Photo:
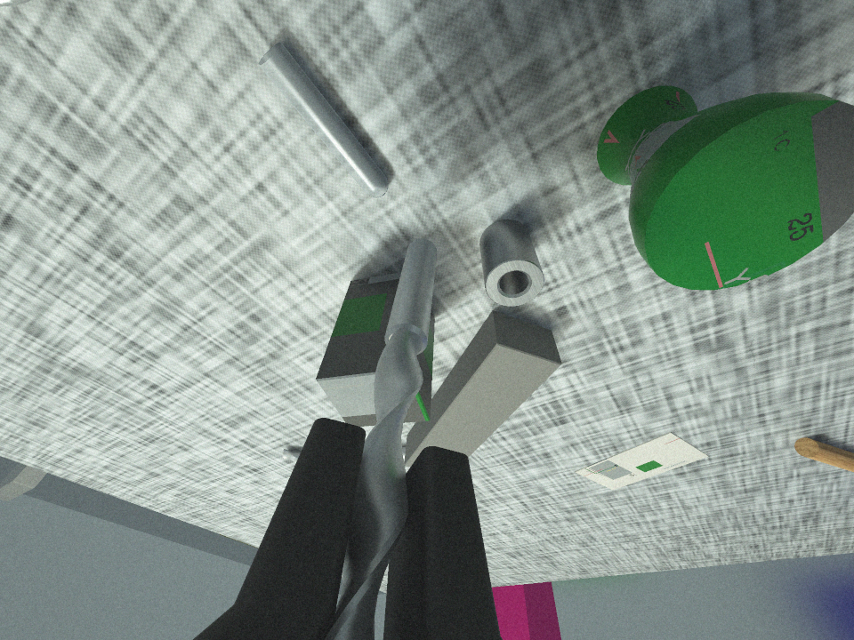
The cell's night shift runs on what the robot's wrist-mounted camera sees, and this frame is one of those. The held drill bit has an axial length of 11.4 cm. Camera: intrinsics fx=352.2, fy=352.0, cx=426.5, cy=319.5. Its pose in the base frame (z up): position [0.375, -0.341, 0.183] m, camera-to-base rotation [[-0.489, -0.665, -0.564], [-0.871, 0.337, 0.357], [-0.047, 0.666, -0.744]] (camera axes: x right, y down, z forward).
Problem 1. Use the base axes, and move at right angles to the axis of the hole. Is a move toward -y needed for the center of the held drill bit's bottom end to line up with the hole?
yes
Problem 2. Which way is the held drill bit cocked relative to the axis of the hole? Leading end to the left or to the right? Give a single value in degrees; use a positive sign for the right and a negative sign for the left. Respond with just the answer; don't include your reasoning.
0.7
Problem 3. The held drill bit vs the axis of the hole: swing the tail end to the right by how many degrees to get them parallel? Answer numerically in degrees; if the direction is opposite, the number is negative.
0.7
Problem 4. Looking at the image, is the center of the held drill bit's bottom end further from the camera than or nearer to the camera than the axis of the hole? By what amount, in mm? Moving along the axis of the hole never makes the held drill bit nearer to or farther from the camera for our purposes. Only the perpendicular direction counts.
20.1 mm nearer
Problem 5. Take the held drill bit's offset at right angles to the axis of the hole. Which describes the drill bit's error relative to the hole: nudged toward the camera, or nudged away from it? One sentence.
It's nudged toward the camera.
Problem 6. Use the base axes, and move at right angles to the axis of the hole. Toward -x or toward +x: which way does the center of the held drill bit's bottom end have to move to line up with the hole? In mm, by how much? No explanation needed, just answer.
30.7 mm -x
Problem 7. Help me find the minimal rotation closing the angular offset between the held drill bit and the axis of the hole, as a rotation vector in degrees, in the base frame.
[-1, -5, 0]
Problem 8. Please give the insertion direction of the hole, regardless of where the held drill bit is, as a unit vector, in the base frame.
[0.00, 0.00, -1.00]
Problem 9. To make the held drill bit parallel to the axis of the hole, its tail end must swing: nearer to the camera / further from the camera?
further
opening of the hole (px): (514, 284)
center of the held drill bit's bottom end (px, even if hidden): (422, 251)
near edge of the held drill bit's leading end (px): (420, 240)
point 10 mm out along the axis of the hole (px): (518, 300)
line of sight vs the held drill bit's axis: 26.6°
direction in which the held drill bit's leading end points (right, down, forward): [0.07, -0.60, 0.79]
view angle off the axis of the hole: 37.3°
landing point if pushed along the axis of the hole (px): (422, 248)
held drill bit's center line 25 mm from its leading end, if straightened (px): (417, 292)
